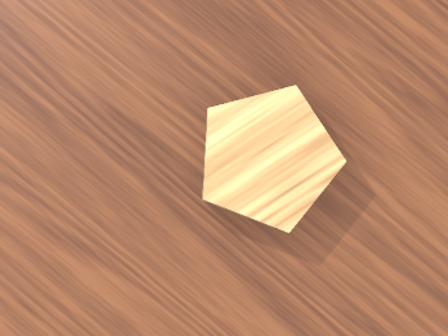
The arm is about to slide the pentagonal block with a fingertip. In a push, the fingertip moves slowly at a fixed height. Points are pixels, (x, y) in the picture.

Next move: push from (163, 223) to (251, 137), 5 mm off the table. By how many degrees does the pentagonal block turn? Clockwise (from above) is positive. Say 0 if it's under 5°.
22
